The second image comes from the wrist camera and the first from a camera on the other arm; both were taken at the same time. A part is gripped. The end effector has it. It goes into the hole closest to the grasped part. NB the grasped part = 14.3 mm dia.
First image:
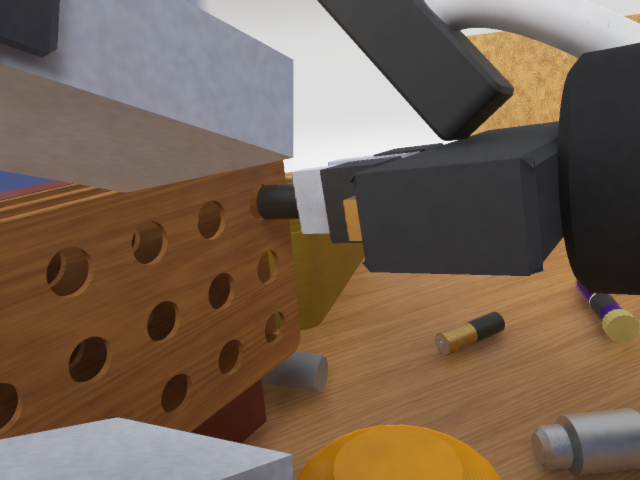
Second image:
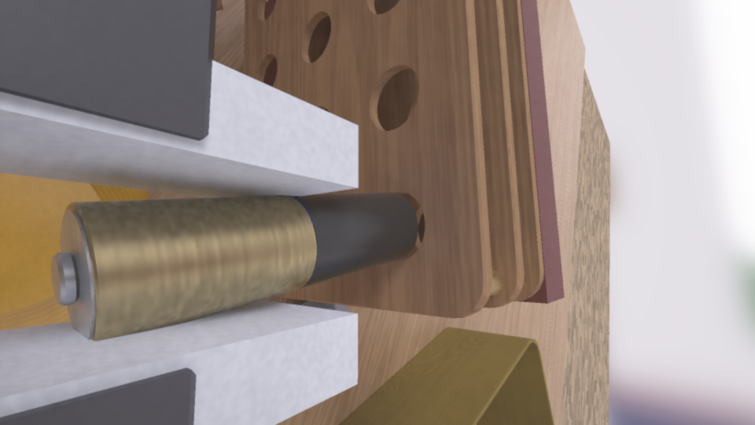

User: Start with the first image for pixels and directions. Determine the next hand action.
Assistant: Swing the part's tail end 6 deg down in the image and 7 deg closer to the camera, pivoting on its tip. Then guide it straight in.
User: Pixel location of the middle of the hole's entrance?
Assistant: (261, 202)
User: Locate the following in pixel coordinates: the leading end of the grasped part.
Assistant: (265, 202)
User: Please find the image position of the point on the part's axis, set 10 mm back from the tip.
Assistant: (286, 201)
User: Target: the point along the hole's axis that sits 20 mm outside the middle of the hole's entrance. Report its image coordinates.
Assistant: (300, 205)
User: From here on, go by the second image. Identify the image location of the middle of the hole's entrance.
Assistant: (396, 226)
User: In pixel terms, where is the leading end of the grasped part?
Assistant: (390, 225)
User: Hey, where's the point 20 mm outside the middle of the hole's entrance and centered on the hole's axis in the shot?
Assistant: (320, 221)
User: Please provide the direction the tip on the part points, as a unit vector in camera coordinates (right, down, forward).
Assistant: [0.63, -0.07, 0.77]
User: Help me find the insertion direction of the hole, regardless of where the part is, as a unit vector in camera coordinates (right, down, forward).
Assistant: [0.69, 0.07, 0.72]
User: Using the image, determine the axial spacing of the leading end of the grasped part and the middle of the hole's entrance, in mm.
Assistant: 2.2 mm
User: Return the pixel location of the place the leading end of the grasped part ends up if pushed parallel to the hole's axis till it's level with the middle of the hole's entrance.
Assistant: (397, 226)
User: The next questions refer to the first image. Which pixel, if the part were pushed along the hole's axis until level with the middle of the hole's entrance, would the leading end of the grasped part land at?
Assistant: (261, 202)
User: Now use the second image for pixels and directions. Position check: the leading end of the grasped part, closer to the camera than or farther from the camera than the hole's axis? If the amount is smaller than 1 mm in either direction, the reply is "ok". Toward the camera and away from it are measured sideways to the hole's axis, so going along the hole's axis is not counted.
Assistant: ok
